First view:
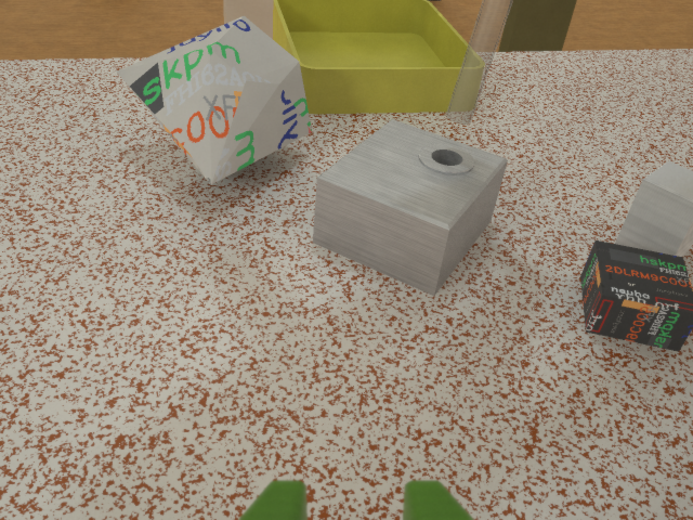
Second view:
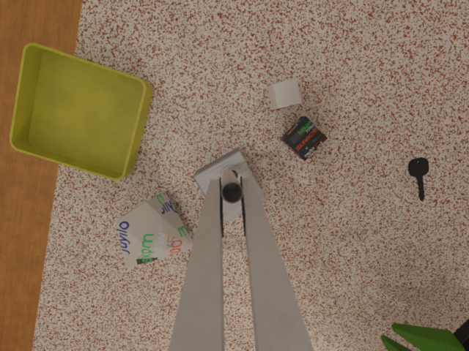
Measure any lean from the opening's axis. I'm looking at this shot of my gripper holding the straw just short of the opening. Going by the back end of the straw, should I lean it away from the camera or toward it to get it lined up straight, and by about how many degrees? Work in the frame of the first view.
Toward the camera, 4.9°
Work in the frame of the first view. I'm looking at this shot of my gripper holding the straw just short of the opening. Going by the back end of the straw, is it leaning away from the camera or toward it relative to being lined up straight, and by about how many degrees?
Away from the camera, 4.9°
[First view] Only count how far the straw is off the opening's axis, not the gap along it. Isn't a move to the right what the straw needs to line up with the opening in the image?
No
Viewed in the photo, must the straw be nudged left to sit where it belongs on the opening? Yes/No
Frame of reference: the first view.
Yes
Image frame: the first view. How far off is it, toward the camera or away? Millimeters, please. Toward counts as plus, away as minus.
-6.6 mm
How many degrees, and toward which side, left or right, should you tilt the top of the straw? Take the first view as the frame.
6.3 degrees, left
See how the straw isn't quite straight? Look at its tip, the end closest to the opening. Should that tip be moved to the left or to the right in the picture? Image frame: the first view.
Right
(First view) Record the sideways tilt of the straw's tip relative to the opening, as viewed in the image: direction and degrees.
Left, 6.3°
